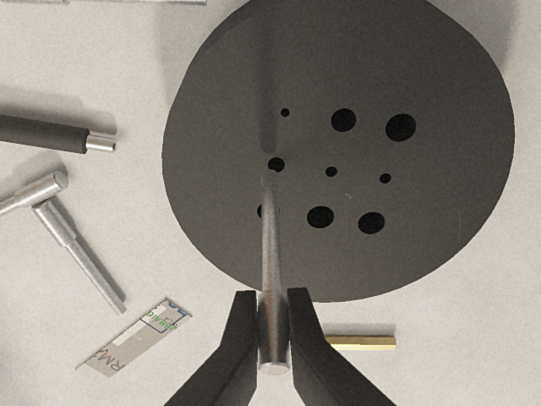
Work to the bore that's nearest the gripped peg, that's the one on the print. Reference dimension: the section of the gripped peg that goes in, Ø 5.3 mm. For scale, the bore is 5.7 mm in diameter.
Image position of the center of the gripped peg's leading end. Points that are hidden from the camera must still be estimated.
(269, 174)
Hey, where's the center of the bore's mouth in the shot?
(276, 164)
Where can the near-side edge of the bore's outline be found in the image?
(276, 157)
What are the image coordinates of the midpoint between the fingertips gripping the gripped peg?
(272, 309)
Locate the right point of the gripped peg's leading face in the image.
(277, 174)
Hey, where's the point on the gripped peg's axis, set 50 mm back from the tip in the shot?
(273, 318)
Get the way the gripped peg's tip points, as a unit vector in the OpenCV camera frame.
[-0.02, -0.78, 0.63]
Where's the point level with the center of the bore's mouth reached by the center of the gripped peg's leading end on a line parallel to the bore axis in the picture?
(269, 166)
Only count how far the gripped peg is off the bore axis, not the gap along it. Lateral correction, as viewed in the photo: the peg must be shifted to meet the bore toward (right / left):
Right
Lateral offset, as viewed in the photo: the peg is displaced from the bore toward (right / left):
Left
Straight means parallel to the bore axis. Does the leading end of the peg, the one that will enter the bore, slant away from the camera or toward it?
toward
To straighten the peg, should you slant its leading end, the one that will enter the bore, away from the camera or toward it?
away
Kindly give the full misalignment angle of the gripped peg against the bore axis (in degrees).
18.4°
